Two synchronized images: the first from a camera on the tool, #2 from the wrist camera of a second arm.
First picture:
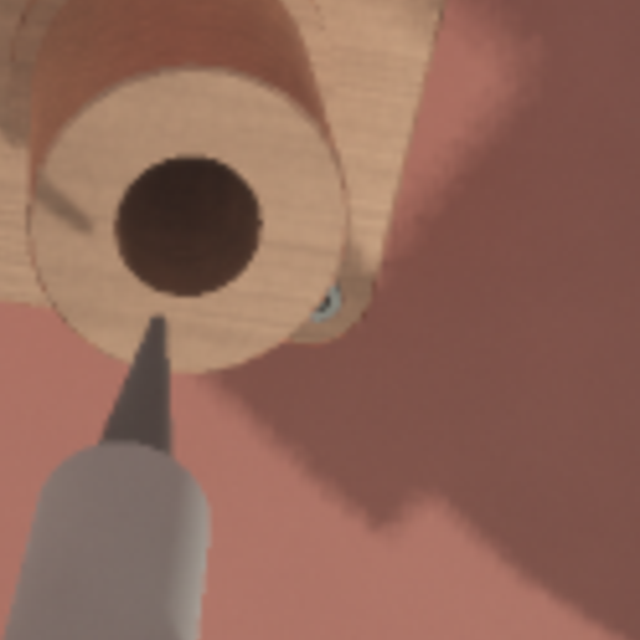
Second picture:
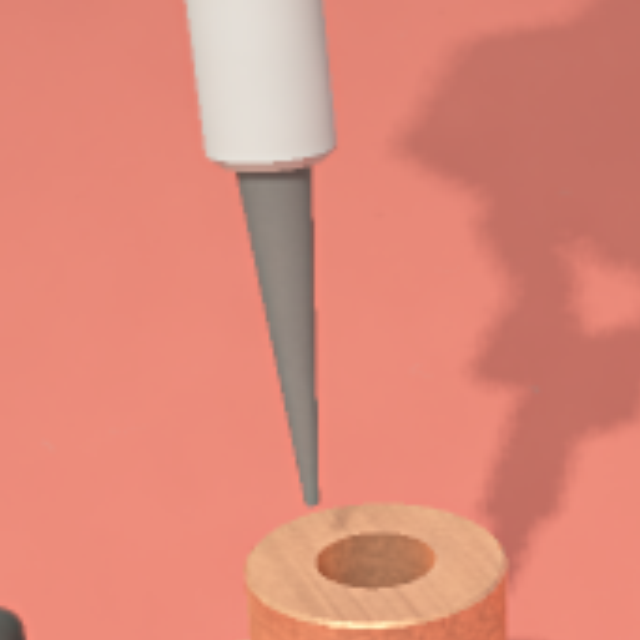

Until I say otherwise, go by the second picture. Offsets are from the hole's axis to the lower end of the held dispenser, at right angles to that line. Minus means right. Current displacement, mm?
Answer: 5.6 mm
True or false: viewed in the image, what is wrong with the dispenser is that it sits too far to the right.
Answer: False
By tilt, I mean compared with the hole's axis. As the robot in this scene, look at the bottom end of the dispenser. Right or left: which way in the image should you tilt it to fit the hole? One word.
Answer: left
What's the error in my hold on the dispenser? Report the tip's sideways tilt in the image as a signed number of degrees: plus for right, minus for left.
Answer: 2.6°
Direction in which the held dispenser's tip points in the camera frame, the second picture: [0.05, 0.89, 0.45]
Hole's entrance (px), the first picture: (188, 227)
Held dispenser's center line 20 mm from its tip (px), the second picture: (287, 291)
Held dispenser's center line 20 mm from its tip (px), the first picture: (137, 437)
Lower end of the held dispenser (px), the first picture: (158, 322)
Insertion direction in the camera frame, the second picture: [-0.01, 0.85, 0.53]
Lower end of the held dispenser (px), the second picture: (312, 504)
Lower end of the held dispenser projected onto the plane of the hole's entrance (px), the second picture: (316, 564)
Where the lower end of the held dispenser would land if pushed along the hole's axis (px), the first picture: (155, 290)
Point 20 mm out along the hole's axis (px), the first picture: (201, 332)
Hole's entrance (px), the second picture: (375, 559)
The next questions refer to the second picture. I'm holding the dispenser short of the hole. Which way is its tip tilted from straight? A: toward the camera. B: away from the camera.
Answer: A
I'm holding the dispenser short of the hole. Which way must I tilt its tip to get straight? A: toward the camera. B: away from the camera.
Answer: B
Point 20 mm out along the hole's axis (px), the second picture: (366, 361)
